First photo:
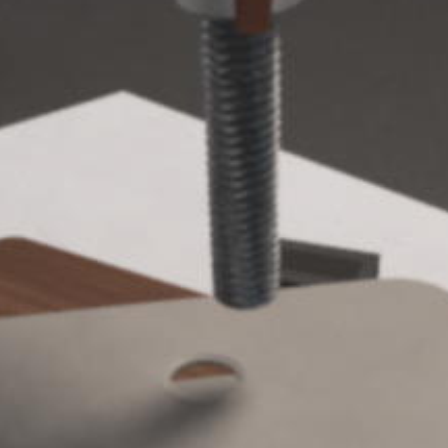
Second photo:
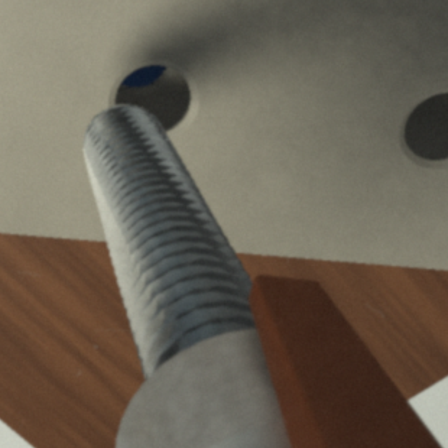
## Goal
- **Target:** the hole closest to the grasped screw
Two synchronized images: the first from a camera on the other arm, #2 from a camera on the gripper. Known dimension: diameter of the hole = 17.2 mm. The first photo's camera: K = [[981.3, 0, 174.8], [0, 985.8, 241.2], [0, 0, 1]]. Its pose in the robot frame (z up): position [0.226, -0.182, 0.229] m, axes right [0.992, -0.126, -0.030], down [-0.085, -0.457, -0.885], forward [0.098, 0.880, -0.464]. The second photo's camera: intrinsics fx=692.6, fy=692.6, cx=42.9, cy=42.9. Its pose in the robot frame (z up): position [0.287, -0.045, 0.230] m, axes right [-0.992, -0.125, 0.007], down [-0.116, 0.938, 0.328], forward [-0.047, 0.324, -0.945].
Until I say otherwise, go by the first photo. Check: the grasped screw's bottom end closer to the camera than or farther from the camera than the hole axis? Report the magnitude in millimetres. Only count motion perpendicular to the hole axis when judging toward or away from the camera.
0 mm
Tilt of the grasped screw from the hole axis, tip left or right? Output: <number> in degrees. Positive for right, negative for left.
1
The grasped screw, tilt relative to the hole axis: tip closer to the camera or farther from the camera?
Farther
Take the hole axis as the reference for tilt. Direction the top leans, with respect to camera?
Toward the camera.
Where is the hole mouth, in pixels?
[204, 376]
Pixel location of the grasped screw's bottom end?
[245, 292]
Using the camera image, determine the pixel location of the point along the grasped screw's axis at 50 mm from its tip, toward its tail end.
[241, 94]
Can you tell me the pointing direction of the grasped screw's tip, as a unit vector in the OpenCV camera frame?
[0.06, 0.84, 0.54]
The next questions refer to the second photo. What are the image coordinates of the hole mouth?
[153, 102]
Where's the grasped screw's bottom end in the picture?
[123, 141]
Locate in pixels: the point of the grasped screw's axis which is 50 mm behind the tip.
[190, 303]
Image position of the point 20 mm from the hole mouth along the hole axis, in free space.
[169, 144]
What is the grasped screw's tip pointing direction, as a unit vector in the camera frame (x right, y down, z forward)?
[-0.05, -0.26, 0.97]
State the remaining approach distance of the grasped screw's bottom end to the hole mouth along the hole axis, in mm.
24 mm
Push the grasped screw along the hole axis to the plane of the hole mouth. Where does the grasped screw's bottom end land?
[110, 92]
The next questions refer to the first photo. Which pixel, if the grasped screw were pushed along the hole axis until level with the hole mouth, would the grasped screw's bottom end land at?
[245, 375]
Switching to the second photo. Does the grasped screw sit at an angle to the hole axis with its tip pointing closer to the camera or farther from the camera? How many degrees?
Farther, 3°
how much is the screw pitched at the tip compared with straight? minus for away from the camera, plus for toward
-3°
